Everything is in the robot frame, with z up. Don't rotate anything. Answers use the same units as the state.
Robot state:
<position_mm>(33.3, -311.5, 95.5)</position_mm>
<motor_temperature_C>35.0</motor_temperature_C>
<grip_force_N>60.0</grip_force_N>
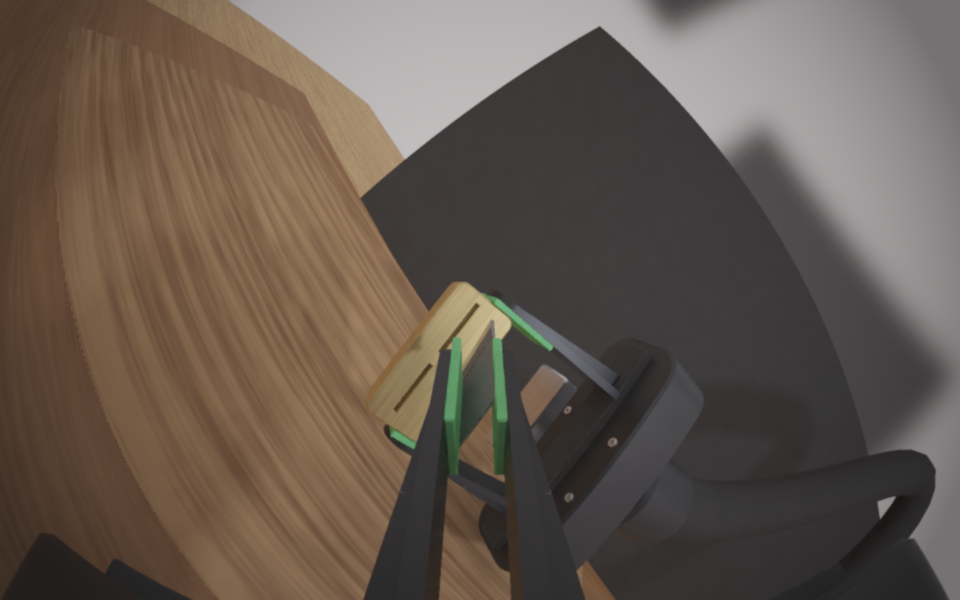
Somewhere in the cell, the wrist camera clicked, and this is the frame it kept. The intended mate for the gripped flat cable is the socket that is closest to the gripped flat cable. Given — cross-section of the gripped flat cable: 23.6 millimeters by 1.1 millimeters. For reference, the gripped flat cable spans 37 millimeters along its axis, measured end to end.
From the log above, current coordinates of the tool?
(33.3, -311.5, 95.5)
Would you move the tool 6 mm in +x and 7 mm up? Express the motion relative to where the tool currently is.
(6.0, 0.0, 7.0)
